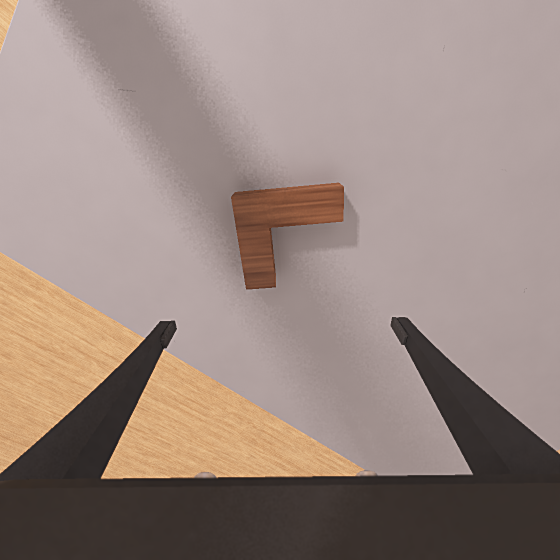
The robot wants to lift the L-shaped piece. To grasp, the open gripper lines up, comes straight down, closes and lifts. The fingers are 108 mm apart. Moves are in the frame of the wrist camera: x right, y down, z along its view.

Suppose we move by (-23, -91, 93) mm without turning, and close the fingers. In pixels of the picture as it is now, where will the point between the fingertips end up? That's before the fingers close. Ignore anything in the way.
(253, 196)

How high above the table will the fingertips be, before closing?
14 mm

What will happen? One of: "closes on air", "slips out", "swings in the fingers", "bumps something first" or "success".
bumps something first

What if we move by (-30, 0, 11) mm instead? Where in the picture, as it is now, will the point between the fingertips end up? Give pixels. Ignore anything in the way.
(227, 319)

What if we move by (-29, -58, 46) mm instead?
(239, 224)
